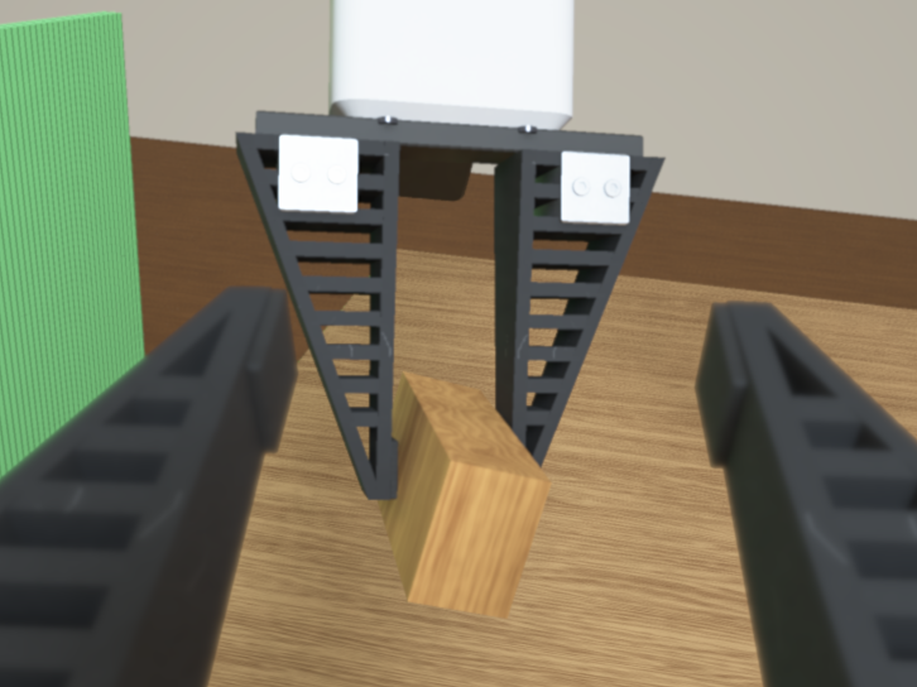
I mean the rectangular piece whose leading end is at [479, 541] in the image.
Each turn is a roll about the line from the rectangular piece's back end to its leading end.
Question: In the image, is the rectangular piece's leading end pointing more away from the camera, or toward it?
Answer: Toward
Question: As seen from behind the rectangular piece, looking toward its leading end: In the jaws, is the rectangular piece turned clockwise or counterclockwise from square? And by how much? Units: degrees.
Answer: 13° counterclockwise
